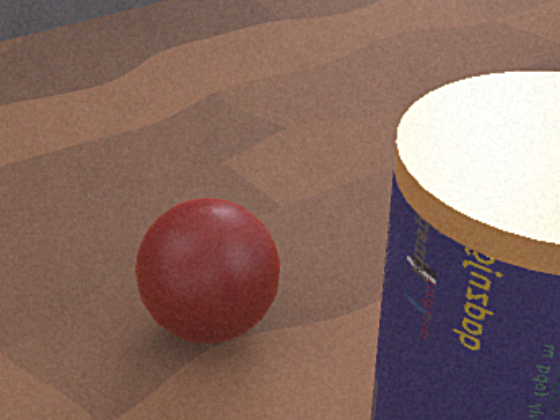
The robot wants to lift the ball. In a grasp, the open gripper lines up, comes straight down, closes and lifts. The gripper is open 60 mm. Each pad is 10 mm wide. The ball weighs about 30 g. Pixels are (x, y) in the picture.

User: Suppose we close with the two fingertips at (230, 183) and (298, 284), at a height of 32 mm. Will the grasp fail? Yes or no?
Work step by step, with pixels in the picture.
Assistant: Way in: clear.
The fingers overlap it by 9 mm from their tips.
They meet a corner or a slope.
That's too steep for friction to hold.
Answer: Yes
